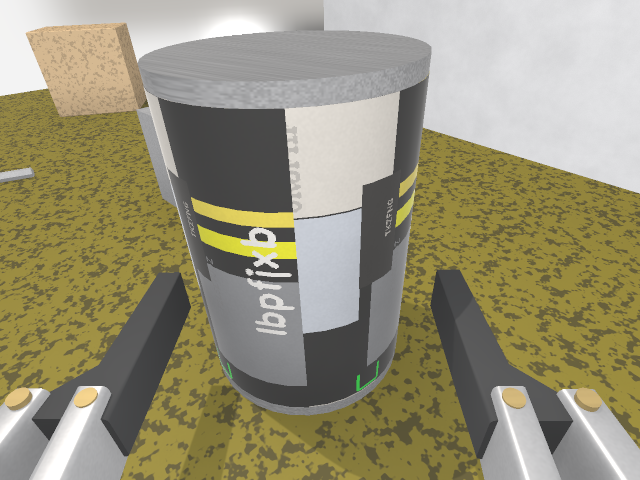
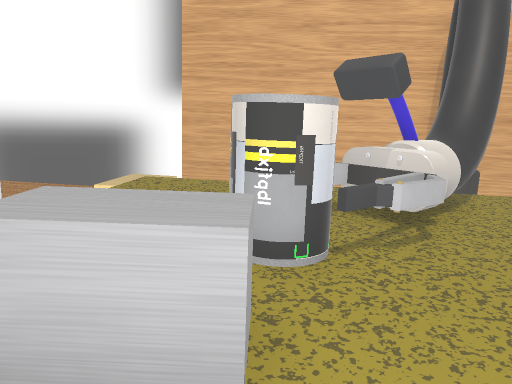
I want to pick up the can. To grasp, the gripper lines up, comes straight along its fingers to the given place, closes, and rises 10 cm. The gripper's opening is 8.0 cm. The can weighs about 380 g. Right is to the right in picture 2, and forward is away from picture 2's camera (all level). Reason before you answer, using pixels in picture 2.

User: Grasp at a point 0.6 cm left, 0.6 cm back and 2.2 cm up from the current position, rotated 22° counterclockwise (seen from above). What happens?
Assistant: Open fingertips: [241, 158] and [341, 166]
Their height above the table: 6.4 cm
Way in: clear.
The fingers overlap it by 2.6 cm from their tips.
Width at the pads: 6.9 cm
Once gripped, the pads press on it about 15° from head-on.
Weight: about 380 g
Center of mass: [281, 175]
The pads can hold that.
Answer: It's held firmly, and lifts cleanly.
